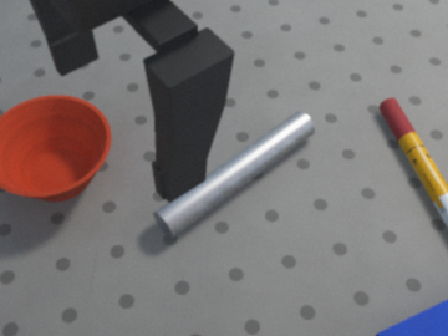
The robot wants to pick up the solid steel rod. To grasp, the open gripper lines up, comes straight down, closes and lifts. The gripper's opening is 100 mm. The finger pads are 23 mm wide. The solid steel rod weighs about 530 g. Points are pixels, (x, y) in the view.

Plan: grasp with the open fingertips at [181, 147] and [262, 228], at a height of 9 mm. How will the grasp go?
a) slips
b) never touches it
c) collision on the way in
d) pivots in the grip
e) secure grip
e
